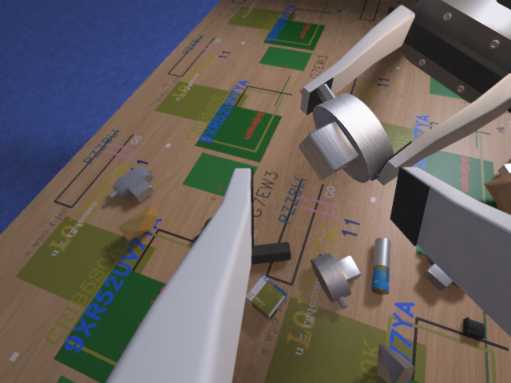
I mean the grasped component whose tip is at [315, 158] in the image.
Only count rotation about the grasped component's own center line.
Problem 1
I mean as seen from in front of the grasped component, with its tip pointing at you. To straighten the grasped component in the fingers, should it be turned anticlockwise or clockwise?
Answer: Anticlockwise
